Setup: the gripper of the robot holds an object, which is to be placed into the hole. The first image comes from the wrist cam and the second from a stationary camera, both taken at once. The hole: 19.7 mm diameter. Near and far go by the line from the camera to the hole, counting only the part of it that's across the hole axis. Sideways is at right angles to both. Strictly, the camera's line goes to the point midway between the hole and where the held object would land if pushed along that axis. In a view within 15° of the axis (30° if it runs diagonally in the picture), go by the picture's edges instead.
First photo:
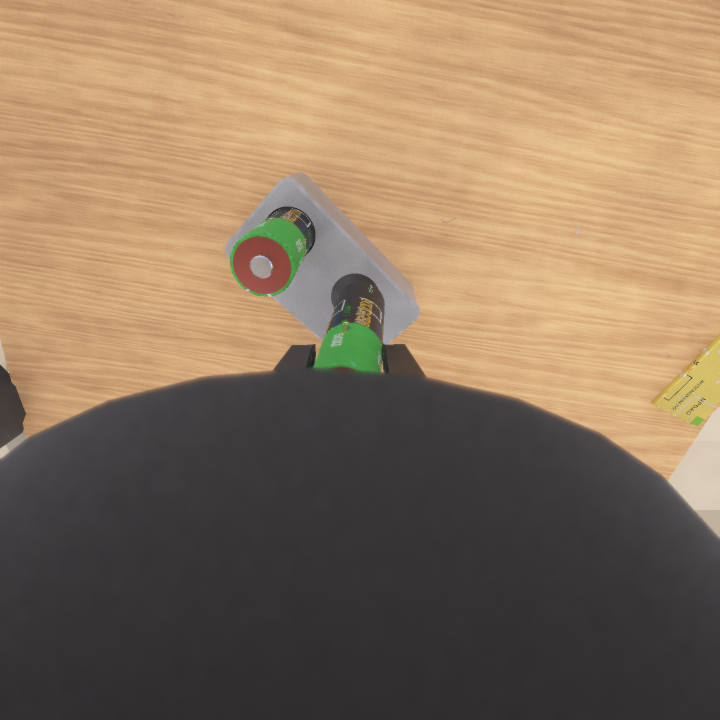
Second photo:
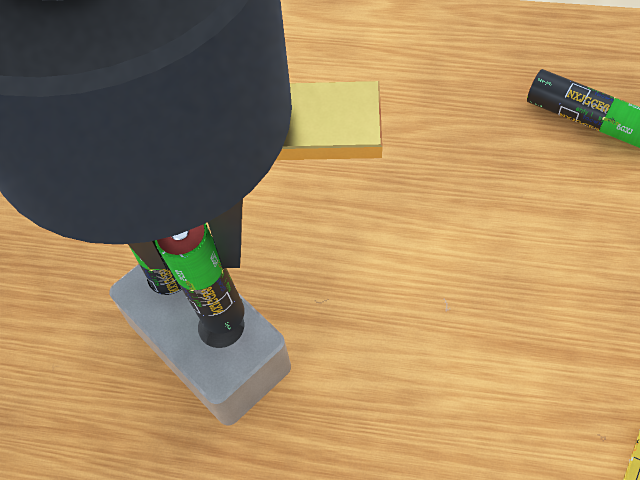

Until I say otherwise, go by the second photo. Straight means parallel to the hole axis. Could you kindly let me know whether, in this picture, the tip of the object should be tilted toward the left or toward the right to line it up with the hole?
The tip should be tilted toward the left.
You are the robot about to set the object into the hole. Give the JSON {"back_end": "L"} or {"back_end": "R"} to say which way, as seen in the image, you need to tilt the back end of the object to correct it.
{"back_end": "R"}
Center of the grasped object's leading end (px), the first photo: (360, 304)
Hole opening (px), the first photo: (355, 297)
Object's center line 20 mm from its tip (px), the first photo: (356, 324)
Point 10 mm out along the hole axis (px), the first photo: (354, 305)
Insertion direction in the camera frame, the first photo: [0.02, -0.46, 0.89]
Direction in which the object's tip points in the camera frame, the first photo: [0.07, -0.46, 0.88]
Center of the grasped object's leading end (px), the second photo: (222, 313)
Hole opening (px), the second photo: (221, 326)
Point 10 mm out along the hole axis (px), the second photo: (216, 316)
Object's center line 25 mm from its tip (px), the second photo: (208, 286)
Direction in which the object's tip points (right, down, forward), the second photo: [0.11, 0.50, 0.86]
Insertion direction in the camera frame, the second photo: [0.06, 0.50, 0.86]
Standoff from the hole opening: 0.0108 m
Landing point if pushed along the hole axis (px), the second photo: (227, 324)
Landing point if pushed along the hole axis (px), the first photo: (361, 295)
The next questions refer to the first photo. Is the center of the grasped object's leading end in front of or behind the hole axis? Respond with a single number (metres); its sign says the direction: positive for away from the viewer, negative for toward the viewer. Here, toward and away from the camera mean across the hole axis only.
-0.0010
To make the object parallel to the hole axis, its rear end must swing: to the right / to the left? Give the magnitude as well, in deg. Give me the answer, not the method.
Right, 3 degrees
